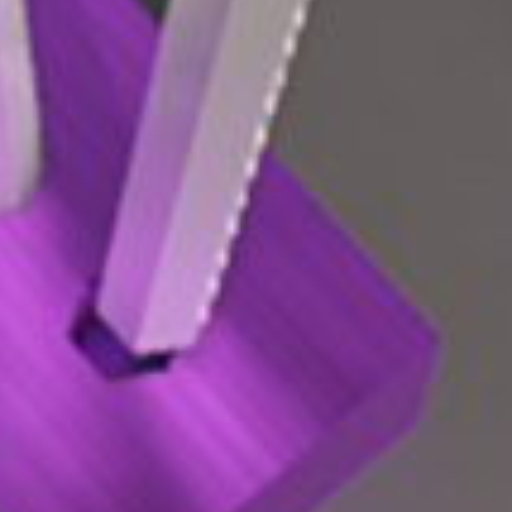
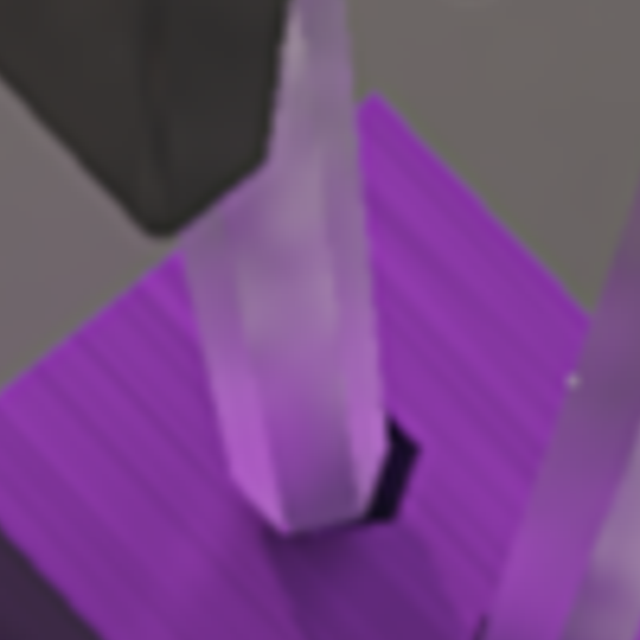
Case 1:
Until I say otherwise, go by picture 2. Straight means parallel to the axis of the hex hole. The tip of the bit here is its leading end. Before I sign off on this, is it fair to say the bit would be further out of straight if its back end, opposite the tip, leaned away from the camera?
No

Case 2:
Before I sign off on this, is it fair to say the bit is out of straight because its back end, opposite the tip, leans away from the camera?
No

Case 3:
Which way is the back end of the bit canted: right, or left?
It's canted left.

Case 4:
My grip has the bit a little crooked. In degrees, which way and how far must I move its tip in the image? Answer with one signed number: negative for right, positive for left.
6°

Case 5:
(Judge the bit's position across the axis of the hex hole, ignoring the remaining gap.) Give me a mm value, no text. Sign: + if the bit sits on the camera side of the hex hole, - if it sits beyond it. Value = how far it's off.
1.1

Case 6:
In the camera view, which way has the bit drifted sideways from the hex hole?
To the left
